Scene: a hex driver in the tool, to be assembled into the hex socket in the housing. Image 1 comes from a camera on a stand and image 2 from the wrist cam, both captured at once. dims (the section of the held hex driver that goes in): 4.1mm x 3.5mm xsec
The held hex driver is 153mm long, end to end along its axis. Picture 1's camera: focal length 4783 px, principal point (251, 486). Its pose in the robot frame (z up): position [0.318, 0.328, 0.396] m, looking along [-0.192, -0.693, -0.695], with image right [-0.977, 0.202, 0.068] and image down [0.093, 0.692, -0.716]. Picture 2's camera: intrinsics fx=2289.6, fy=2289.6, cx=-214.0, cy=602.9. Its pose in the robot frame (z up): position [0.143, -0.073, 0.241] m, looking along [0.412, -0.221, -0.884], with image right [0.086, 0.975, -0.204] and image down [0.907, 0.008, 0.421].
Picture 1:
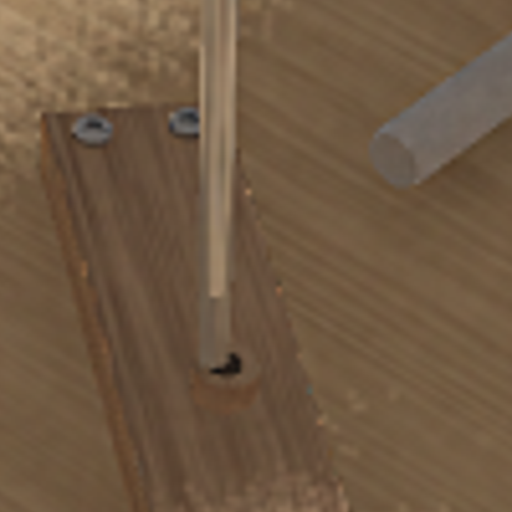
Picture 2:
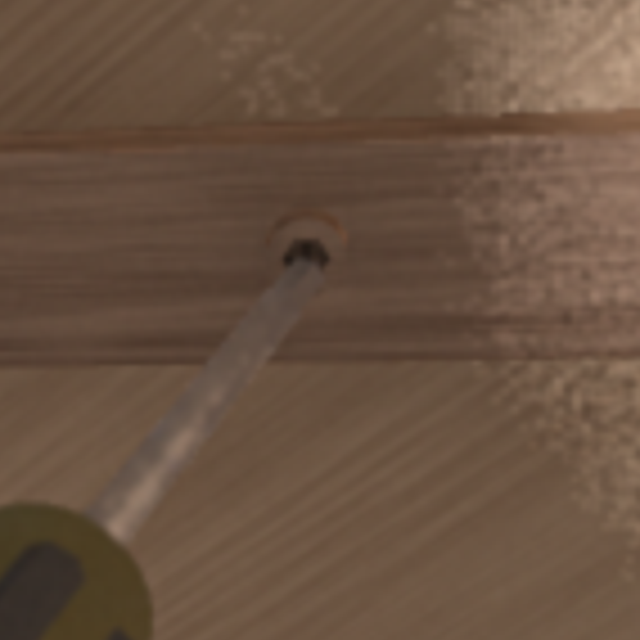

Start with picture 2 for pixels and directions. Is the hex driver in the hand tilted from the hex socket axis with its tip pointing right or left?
Right
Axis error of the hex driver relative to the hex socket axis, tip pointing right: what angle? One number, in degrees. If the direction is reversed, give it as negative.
13
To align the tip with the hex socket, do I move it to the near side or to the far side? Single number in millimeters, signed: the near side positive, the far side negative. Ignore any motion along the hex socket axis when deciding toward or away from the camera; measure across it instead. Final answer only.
1.7
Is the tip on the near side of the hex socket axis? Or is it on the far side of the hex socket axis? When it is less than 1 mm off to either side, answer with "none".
Far side
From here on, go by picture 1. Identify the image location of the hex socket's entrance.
(226, 364)
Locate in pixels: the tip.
(212, 361)
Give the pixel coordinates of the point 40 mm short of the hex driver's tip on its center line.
(218, 56)
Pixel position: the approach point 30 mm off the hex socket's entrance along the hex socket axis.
(243, 170)
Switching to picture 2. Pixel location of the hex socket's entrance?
(306, 258)
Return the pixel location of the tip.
(304, 276)
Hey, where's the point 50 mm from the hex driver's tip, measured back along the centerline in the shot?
(164, 454)
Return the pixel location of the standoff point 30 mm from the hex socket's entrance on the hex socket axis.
(305, 356)
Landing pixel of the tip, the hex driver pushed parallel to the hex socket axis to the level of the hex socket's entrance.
(304, 274)
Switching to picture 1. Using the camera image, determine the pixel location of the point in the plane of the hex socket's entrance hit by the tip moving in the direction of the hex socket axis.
(212, 364)
